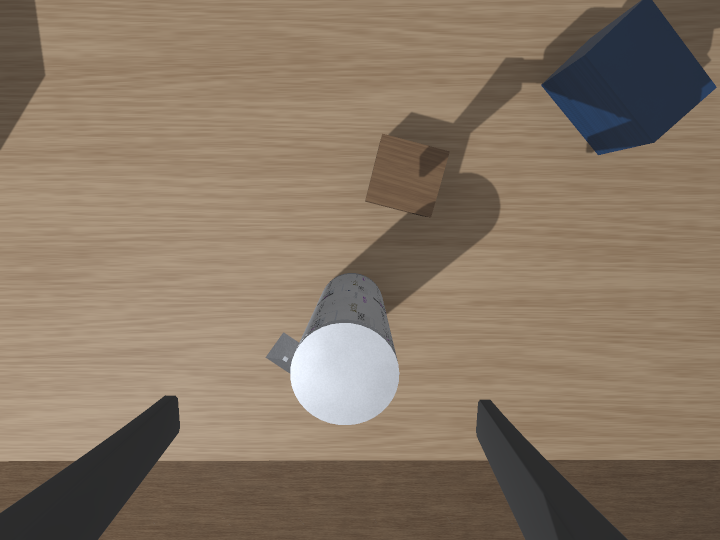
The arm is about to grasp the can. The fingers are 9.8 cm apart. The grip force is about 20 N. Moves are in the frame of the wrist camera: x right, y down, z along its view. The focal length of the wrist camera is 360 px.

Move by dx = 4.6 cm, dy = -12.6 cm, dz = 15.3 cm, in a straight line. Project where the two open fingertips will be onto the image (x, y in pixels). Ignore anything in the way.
(342, 164) and (472, 166)

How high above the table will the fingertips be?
1.7 cm

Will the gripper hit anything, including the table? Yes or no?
No

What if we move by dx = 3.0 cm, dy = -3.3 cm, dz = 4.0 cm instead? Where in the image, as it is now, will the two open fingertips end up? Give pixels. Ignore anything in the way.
(293, 302) and (516, 305)

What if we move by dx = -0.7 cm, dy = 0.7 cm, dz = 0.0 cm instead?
(158, 433) and (456, 437)

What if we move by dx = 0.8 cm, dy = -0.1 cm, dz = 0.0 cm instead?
(202, 409) and (500, 413)
